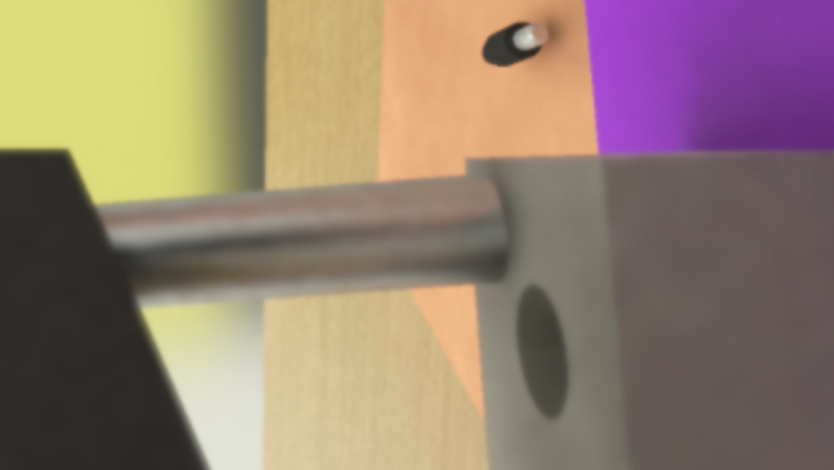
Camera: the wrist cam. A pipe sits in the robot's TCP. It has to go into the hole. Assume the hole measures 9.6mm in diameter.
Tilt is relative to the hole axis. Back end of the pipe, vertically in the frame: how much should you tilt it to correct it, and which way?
3°, up
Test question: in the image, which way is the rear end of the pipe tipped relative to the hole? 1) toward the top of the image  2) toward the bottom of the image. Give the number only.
2
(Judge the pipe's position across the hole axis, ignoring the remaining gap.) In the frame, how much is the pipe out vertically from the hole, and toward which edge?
9.4 mm, toward the top edge
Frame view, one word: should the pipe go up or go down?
down
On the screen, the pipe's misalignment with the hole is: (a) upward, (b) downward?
(a) upward
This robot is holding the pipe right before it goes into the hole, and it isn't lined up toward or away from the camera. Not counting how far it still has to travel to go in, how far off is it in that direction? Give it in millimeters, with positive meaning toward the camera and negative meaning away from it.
-6.4 mm
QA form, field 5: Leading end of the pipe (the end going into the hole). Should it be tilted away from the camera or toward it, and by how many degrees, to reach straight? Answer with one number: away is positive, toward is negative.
4°
